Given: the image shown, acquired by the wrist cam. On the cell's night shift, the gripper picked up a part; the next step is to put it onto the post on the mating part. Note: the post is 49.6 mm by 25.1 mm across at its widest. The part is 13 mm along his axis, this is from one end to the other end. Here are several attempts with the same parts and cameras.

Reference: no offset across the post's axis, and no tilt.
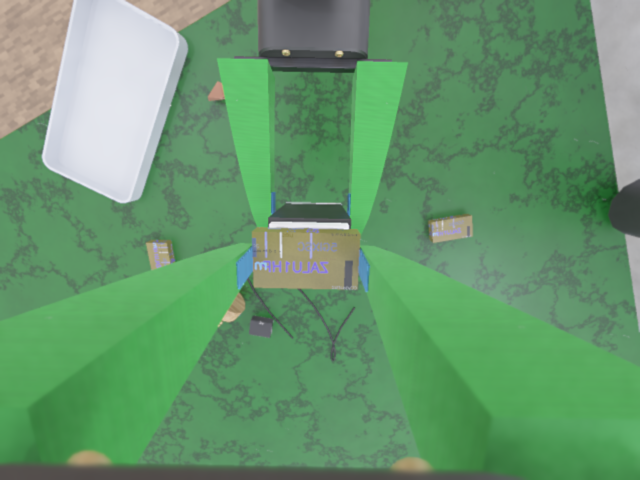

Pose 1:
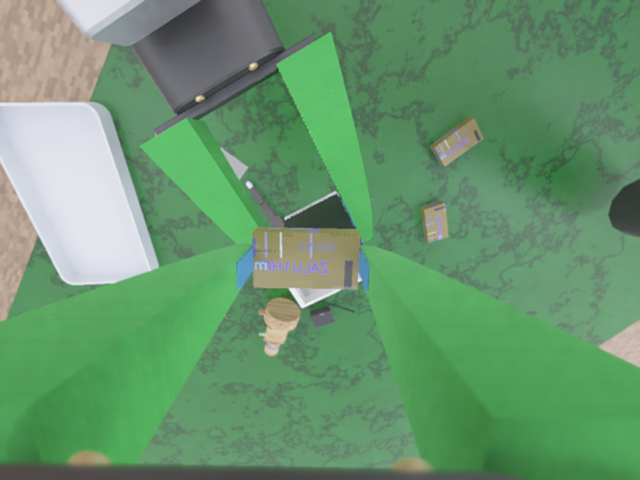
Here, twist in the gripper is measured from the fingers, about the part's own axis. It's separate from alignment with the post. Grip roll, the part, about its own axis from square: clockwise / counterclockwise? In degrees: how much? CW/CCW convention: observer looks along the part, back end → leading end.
0°
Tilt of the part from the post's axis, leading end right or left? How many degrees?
3° right
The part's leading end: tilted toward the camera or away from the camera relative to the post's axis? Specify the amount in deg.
10° away
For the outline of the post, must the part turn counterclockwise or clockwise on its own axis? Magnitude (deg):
28° counterclockwise

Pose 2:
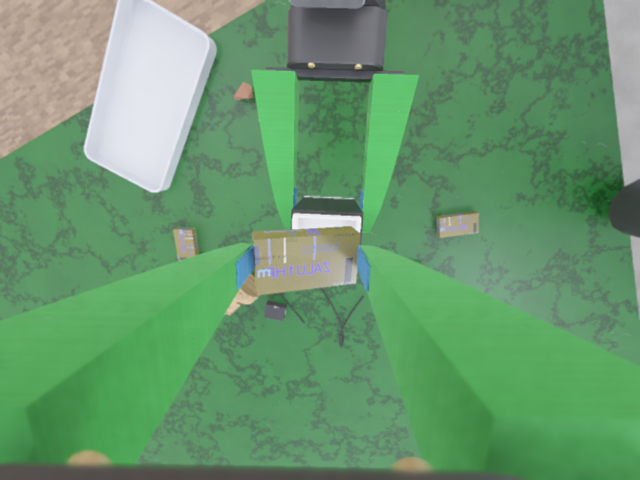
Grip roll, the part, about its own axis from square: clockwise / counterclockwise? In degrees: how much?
1° clockwise
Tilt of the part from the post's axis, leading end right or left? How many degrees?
19° left
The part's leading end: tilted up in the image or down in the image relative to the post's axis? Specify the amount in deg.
6° up
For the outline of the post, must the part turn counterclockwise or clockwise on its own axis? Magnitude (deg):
1° clockwise

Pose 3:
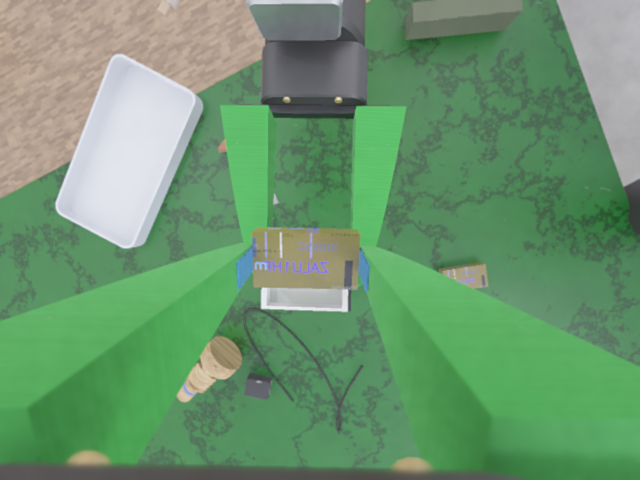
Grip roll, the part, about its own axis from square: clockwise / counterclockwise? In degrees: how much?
0°
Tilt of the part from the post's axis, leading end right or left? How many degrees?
2° left
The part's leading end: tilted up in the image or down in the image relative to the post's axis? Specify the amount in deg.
11° up
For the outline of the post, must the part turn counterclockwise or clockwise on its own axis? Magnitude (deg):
0°

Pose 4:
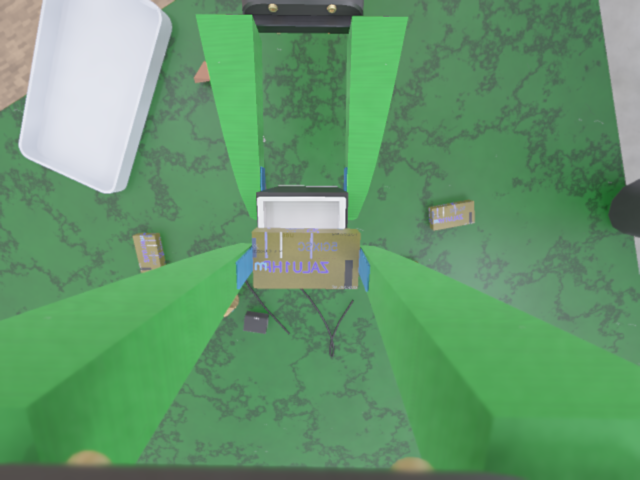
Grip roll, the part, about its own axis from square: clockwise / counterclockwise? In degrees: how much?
0°
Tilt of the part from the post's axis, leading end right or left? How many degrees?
1° left
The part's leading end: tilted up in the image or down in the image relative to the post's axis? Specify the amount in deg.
0°
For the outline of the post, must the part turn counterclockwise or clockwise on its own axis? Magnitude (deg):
1° counterclockwise

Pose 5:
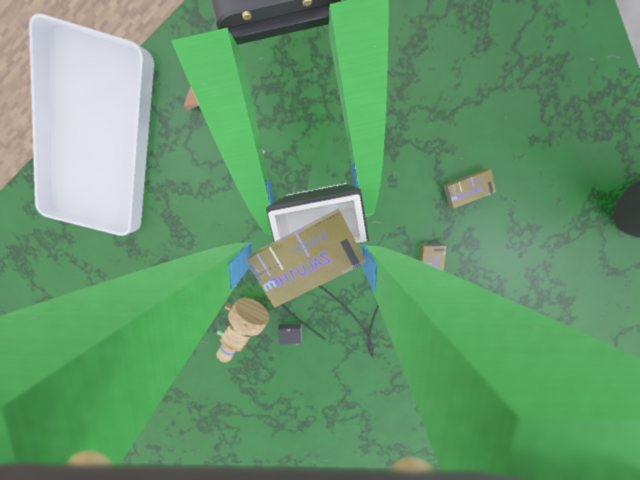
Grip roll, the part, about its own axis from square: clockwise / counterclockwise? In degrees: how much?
29° counterclockwise
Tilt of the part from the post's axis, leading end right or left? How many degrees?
0°
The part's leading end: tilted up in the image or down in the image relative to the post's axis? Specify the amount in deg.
0°
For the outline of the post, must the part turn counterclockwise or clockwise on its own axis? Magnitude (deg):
17° clockwise

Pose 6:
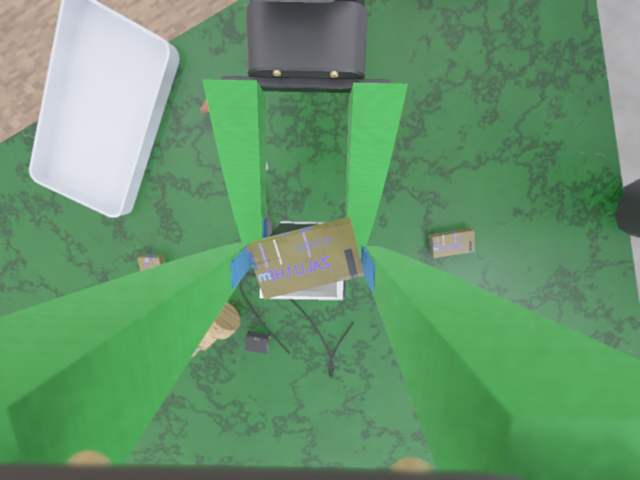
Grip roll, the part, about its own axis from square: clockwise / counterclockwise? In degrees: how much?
16° counterclockwise
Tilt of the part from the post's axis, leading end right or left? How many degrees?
0°
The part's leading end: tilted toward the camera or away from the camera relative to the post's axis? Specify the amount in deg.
0°
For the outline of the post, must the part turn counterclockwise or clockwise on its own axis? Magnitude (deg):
16° clockwise

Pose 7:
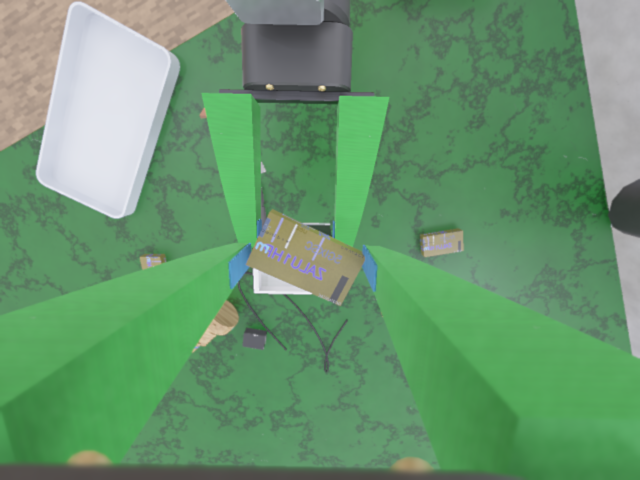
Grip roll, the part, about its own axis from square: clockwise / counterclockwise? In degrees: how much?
25° clockwise
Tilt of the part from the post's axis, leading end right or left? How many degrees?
3° left
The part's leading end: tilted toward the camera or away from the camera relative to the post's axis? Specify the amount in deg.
1° away
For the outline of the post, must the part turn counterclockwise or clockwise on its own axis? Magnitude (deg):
25° counterclockwise
